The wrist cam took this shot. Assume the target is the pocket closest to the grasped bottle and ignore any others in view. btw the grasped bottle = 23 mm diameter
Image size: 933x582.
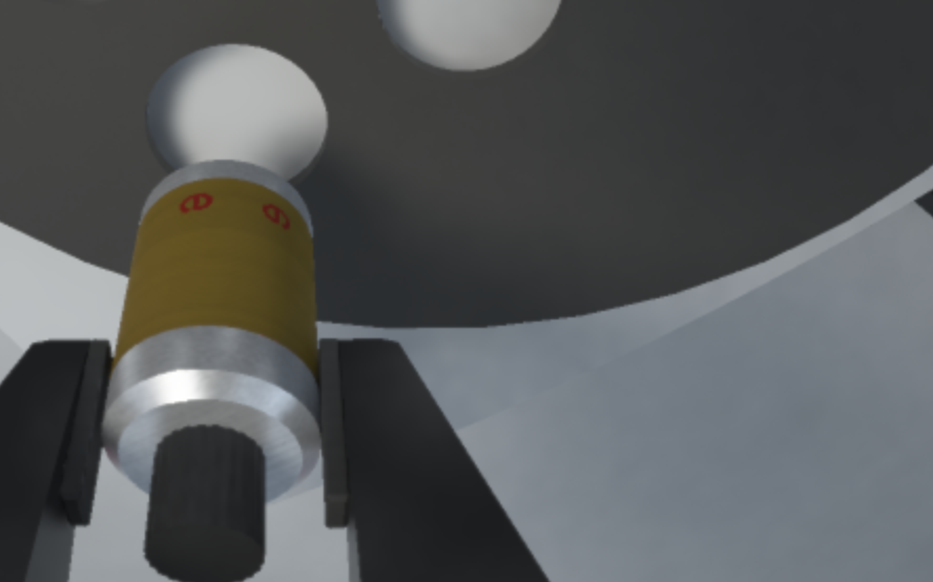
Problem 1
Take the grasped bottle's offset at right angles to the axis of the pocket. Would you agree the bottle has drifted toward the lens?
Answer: No
